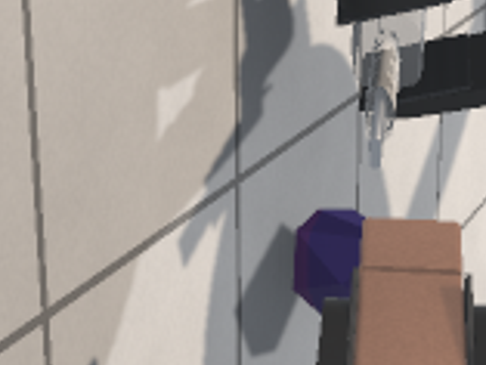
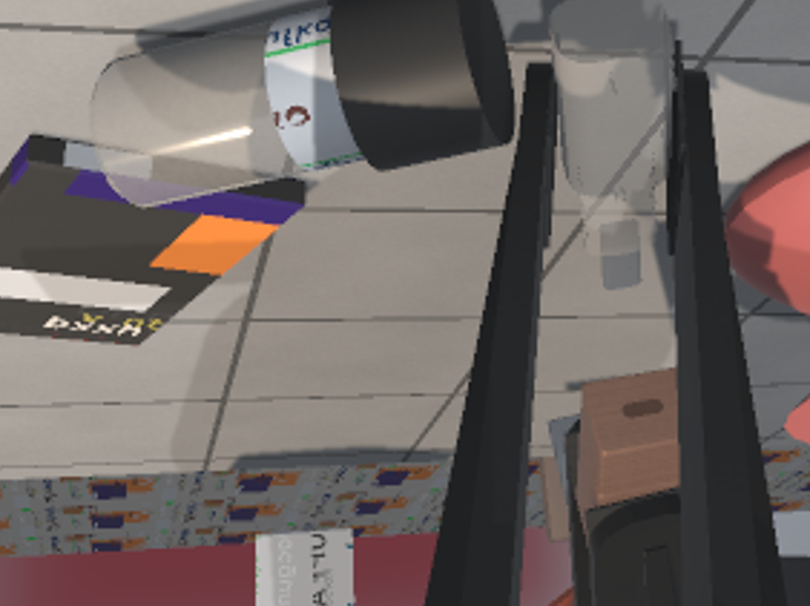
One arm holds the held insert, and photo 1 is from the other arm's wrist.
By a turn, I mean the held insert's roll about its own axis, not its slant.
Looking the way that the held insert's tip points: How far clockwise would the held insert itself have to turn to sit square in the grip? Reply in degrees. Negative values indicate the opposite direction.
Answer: 13
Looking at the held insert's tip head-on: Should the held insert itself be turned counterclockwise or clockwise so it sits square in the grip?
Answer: counterclockwise
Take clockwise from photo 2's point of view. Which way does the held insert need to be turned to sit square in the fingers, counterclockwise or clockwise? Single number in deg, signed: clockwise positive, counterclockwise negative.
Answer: 13
